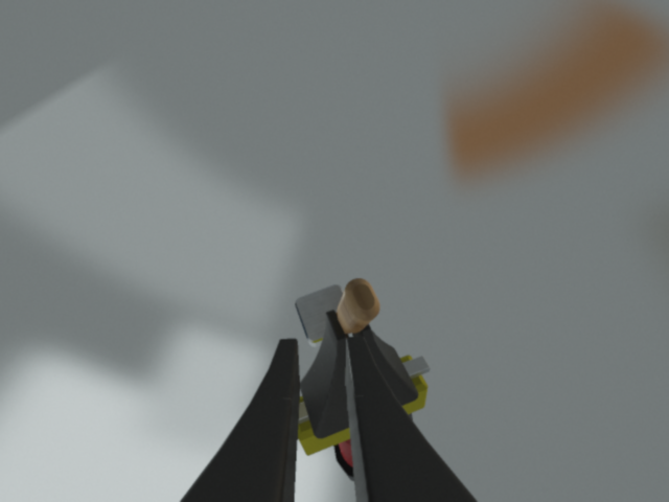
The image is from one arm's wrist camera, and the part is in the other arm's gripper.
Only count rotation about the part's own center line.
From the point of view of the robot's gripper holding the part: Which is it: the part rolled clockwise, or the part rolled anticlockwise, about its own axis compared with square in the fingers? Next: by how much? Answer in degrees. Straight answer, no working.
clockwise, 5°
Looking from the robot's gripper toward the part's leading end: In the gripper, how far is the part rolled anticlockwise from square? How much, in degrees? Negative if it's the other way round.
-5
